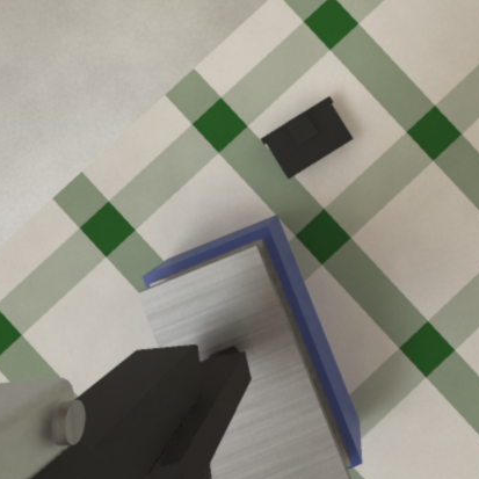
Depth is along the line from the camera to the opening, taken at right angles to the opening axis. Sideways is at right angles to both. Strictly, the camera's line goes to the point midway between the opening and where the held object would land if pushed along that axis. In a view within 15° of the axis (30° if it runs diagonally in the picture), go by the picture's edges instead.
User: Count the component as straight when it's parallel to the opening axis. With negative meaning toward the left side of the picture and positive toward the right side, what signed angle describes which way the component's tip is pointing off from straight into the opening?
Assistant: +2°

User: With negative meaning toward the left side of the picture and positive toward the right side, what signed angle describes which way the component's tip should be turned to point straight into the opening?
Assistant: -2°

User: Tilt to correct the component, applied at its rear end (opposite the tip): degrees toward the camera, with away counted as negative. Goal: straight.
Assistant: 2°

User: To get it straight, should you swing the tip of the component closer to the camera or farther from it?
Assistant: farther

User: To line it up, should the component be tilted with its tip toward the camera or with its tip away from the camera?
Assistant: Tilt it 2° with its tip away from the camera.

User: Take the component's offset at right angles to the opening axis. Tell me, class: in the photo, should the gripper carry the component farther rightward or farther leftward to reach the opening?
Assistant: It should carry it farther rightward.

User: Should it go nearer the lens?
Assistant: Yes

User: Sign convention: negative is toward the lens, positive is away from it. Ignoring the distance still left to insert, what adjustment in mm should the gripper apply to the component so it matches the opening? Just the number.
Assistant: -1.1

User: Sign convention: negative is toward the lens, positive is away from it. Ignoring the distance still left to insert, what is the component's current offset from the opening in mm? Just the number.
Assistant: 1.1

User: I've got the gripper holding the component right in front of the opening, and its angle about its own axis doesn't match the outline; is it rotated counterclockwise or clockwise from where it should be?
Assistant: It's rotated 8° clockwise from where it should be.
